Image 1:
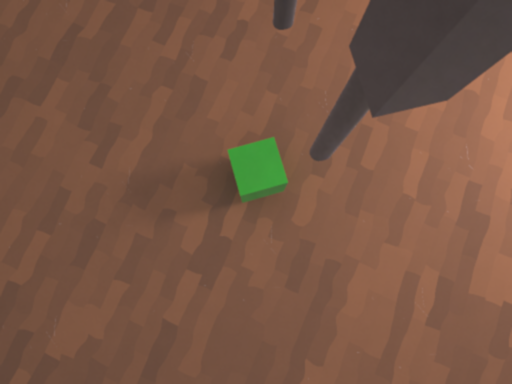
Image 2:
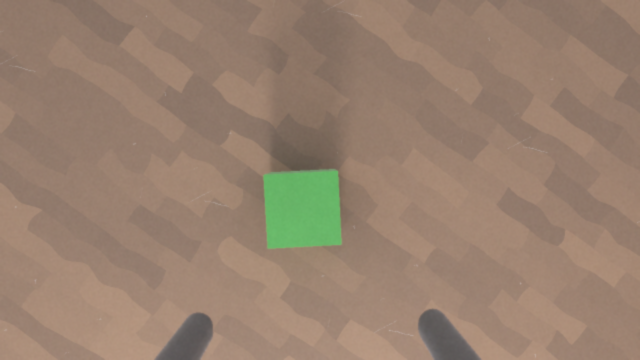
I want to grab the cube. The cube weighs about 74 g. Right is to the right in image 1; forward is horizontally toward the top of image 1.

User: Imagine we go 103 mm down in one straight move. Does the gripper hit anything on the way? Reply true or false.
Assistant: false
